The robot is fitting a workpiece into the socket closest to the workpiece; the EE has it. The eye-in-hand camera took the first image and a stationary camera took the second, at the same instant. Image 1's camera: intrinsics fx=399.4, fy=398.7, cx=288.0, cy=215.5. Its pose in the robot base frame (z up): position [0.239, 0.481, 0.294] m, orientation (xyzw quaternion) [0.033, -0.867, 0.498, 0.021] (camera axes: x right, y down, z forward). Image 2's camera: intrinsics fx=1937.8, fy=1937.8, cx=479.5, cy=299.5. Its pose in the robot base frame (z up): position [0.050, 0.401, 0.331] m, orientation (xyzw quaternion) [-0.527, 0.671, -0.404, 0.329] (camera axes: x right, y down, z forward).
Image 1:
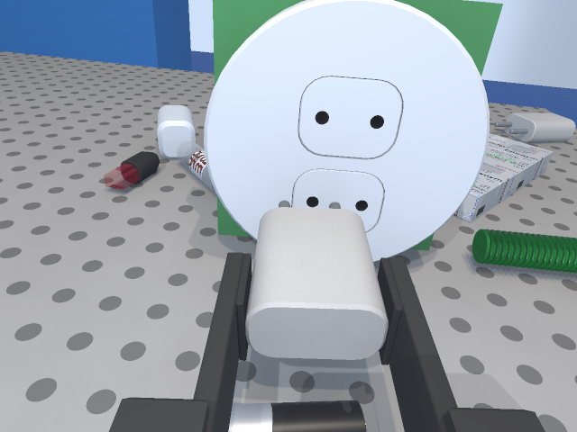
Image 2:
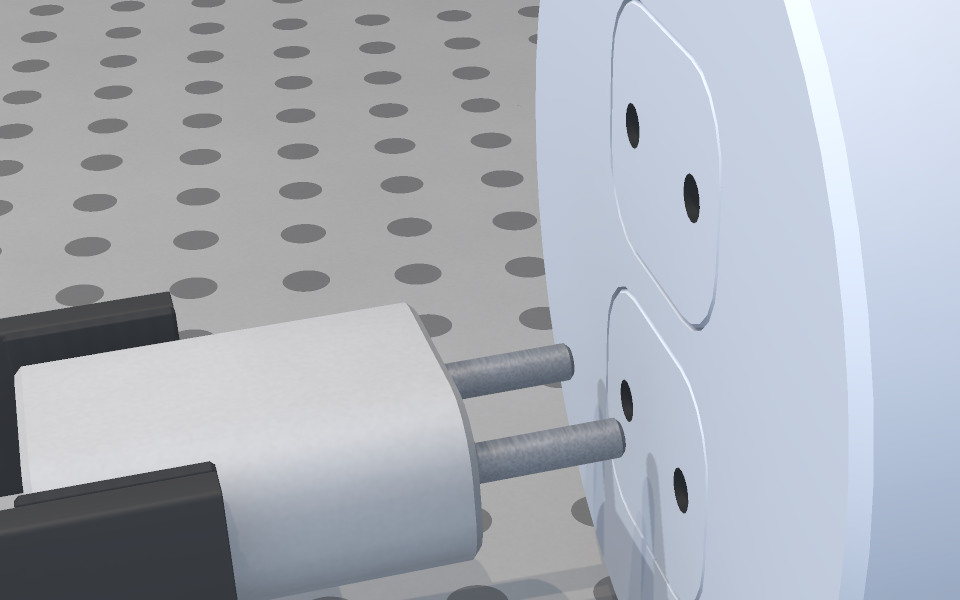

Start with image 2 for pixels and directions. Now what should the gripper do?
Tilt the workpiece's rear end 3° up in the image, pivoting on its tip. Twist it 2° clockwise, as seen from its rear end. Shift the workpiece 5.9 mm down in the image and 9.0 mm closer to the camera. Then push it straight in.
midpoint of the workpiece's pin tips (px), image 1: [309, 205]
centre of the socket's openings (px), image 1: [337, 203]
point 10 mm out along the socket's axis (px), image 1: [339, 216]
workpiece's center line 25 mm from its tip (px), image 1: [311, 244]
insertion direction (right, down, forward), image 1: [0.04, -0.50, 0.86]
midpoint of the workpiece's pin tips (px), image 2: [594, 397]
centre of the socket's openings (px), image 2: [652, 443]
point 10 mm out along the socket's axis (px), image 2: [562, 456]
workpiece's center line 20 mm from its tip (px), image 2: [420, 428]
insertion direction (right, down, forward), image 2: [0.97, -0.12, 0.19]
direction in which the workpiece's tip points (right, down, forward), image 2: [0.97, -0.16, 0.19]
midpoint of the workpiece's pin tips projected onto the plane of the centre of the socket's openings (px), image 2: [623, 393]
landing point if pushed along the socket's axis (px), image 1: [309, 201]

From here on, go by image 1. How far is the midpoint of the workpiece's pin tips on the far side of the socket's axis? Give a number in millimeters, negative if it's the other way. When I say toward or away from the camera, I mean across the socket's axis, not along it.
-2.2

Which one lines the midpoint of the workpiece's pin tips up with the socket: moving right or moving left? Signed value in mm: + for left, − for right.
-10.5

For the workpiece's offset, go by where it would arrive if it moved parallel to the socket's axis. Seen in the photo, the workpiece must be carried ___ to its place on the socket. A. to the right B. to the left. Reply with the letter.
A
